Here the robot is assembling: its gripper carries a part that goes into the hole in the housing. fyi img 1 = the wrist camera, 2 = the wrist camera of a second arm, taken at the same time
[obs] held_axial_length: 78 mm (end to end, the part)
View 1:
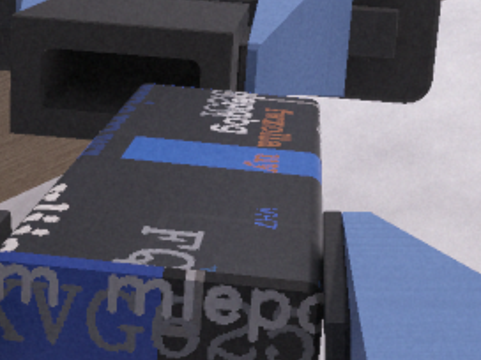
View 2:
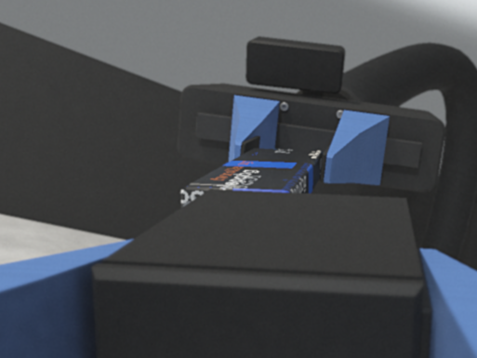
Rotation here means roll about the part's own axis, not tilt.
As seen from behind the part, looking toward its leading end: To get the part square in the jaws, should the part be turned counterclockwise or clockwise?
Counterclockwise
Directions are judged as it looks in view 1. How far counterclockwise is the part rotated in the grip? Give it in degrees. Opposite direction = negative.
-6
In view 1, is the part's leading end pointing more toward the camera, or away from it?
Away
